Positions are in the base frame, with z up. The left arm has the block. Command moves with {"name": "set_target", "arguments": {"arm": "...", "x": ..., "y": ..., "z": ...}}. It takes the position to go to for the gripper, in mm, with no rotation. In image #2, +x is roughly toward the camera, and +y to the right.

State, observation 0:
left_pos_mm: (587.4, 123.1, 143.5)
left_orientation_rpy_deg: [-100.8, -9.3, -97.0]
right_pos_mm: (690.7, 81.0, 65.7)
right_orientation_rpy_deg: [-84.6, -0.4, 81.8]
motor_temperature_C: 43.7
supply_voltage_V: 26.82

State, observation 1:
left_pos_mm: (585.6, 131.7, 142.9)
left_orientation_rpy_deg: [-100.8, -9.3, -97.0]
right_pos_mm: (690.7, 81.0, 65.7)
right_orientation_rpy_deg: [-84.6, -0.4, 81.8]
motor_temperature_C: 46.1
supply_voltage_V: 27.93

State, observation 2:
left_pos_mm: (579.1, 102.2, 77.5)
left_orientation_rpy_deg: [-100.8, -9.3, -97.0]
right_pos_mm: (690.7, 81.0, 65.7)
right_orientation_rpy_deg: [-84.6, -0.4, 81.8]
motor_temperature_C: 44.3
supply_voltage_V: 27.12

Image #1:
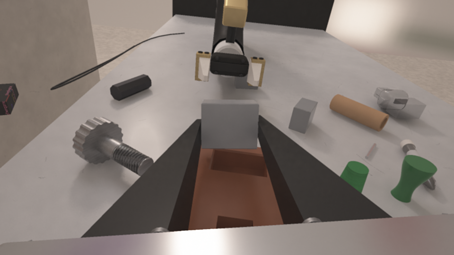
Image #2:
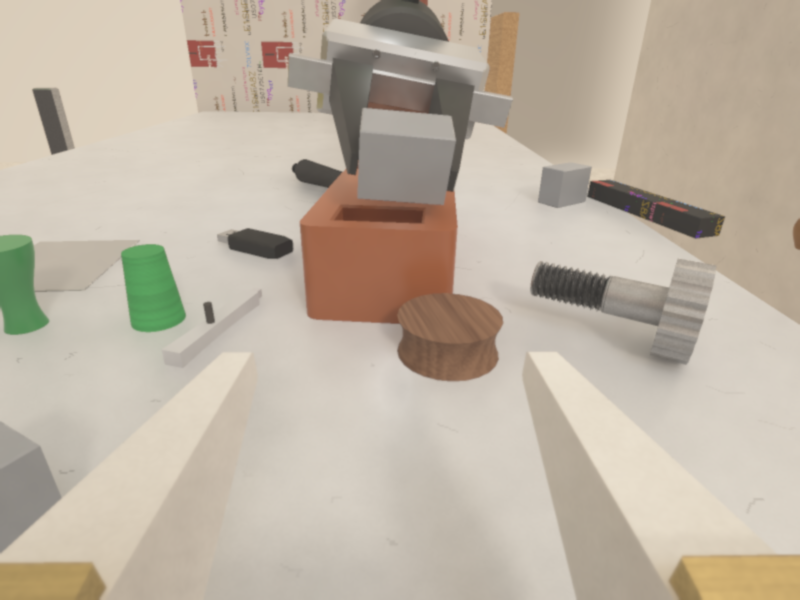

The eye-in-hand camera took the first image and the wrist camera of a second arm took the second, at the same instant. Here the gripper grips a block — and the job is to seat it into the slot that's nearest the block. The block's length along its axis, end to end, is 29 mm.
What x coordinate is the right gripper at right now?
690.7
